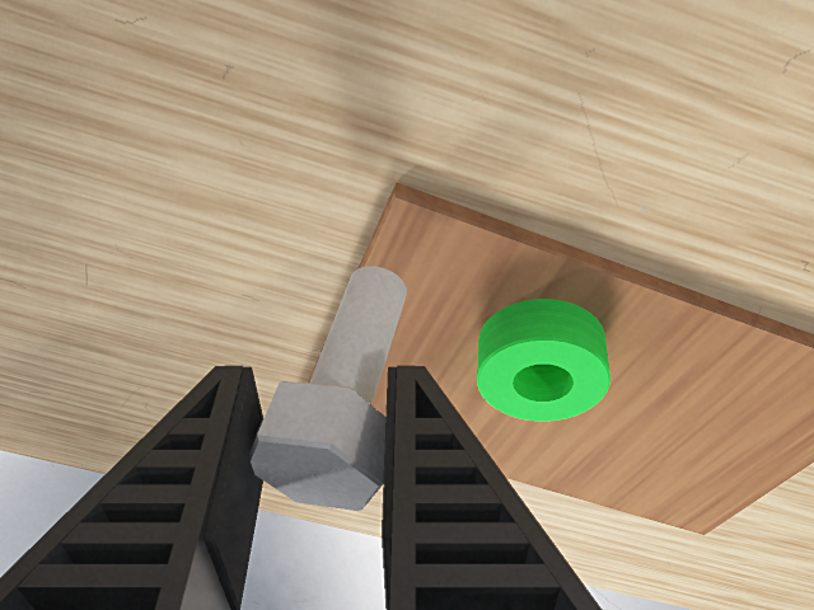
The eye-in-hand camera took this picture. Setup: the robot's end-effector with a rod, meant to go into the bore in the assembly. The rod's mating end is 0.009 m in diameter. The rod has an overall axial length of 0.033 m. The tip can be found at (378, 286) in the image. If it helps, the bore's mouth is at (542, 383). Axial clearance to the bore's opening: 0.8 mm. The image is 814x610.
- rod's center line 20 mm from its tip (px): (341, 391)
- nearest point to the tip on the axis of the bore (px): (543, 387)
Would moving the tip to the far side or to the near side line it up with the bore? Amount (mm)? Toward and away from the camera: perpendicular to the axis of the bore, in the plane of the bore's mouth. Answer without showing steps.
22 mm to the far side
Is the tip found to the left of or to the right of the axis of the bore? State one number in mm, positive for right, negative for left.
-28
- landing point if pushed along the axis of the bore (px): (379, 283)
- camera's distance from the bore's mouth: 12.9 cm
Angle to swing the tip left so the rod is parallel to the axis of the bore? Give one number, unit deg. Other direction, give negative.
8
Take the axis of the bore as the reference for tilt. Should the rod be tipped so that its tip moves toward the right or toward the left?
Its tip should move toward the left.
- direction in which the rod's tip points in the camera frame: [0.22, -0.74, 0.63]
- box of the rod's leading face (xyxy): [350, 266, 406, 306]
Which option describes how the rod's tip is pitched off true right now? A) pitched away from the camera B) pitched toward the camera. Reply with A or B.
B
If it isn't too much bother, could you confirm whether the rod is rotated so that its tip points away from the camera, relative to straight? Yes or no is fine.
No
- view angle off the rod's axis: 50°
